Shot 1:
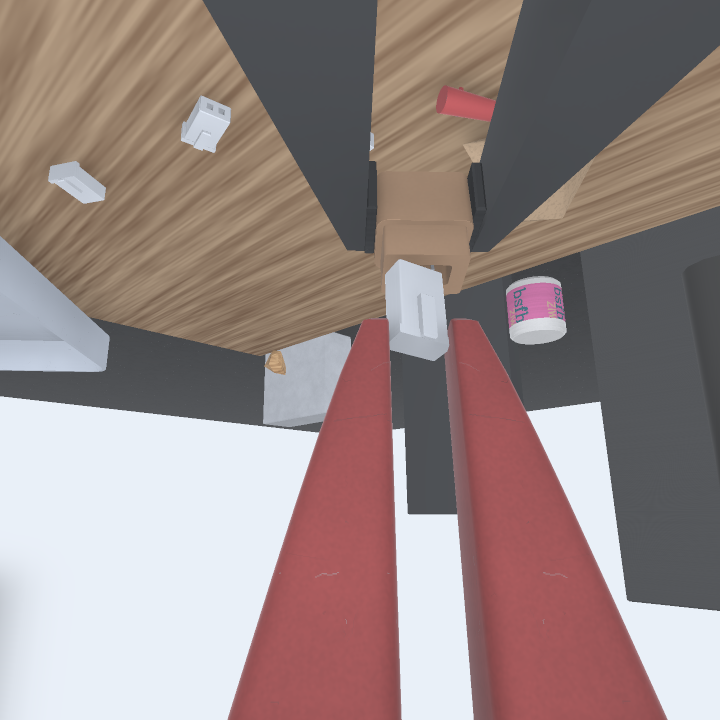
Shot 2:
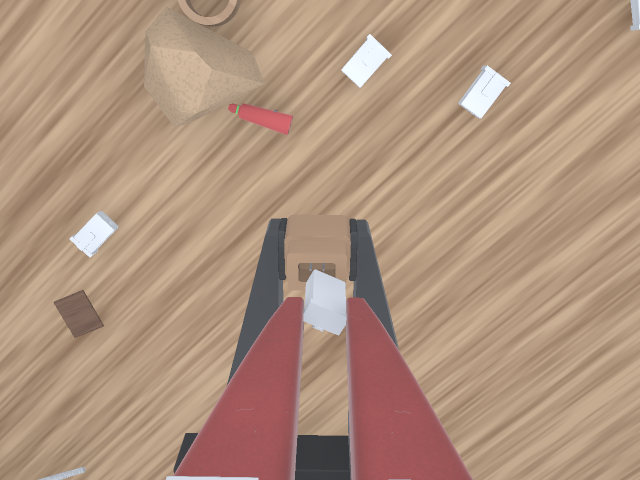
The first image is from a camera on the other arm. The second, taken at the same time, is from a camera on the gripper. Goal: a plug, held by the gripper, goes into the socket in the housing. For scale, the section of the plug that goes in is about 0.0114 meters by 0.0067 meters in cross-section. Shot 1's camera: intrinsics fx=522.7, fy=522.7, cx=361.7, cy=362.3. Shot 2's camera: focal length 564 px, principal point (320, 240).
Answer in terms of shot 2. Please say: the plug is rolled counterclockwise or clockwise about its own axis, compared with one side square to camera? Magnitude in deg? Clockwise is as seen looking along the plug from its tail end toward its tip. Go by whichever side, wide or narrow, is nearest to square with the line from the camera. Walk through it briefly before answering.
Across its tip, its midline runs from (309, 276) to (341, 289)
Square to the camera, that would run from (308, 282) to (343, 283)
So it's rolled about 26° clockwise
Final answer: Clockwise, 26°
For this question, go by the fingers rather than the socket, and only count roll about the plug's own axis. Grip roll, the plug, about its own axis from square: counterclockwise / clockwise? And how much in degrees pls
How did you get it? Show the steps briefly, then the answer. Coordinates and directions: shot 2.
Across its tip, its midline runs from (309, 276) to (341, 289)
Square in the fingers, that would run from (308, 282) to (343, 283)
So it's rolled about 26° clockwise
Final answer: Clockwise, 26°
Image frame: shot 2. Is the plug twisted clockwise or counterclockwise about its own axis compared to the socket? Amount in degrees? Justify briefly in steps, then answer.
Across its tip, its midline runs from (309, 276) to (341, 289)
Matched to the socket, that would run from (308, 282) to (343, 283)
So it's rolled about 26° clockwise
Final answer: Clockwise, 26°
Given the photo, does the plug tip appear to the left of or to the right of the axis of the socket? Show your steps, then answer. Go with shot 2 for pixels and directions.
Tip at (325, 282), socket at (316, 272)
Gap along the axis ≈ 1.8 mm
Pushed straight in, it lands at (325, 279)
Its miss has a component of 8.9 px right
Scale that way ≈ 3.07 px/mm
Offset = 8.9 / 3.07 = 2.9 mm
Final answer: Right
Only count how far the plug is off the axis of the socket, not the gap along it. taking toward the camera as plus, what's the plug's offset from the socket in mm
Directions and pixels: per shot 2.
-2.7 mm
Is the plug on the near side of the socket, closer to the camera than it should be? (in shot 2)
No
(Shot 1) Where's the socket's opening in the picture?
(424, 275)
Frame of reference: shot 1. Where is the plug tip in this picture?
(413, 273)
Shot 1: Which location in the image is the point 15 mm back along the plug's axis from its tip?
(416, 330)
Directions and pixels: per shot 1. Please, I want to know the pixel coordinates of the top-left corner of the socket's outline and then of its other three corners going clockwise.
(399, 264), (452, 265), (447, 285), (396, 284)
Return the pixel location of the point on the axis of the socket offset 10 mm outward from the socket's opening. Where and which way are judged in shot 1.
(426, 311)
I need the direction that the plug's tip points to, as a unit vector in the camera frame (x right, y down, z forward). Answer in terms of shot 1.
[-0.01, -0.88, 0.47]
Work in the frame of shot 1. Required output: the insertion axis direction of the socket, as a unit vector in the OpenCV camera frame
[0.00, -0.88, 0.47]
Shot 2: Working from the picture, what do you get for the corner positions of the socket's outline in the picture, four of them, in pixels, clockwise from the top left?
(298, 262), (335, 263), (335, 282), (298, 281)
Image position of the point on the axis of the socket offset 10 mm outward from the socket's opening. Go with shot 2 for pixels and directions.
(316, 290)
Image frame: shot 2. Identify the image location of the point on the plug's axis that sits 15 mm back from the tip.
(325, 310)
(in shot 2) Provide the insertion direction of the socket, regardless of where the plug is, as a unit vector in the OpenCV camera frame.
[0.02, -0.50, 0.87]
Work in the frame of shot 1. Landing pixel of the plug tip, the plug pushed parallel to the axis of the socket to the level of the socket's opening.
(412, 267)
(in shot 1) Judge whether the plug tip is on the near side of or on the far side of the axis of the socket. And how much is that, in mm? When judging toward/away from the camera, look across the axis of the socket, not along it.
Near side, 3.2 mm
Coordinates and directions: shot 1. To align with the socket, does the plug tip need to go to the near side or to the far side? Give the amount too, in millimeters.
Far side, 3.2 mm
